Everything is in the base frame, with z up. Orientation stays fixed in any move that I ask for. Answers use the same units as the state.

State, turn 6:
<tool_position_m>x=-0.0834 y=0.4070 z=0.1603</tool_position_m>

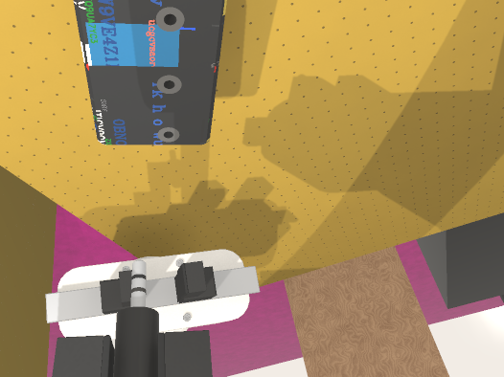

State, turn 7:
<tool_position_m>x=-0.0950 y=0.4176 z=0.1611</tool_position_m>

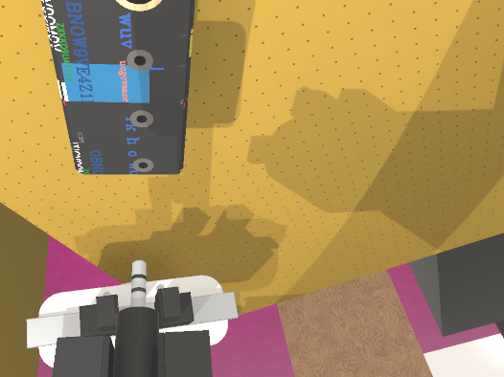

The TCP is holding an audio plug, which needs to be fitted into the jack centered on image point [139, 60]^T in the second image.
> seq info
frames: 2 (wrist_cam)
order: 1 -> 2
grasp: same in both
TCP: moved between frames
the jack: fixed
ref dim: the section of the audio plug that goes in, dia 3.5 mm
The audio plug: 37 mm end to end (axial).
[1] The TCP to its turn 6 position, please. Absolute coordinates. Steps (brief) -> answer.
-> Now at x=-0.0950 y=0.4176 z=0.1611
Move by x=0.0116 y=-0.0106 z=-0.0008
x: -0.0950 + 0.0116 = -0.0834
y: 0.4176 - 0.0106 = 0.4070
z: 0.1611 - 0.0008 = 0.1603
=> x=-0.0834 y=0.4070 z=0.1603

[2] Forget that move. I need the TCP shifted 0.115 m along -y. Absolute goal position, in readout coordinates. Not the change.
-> x=-0.0950 y=0.3026 z=0.1611
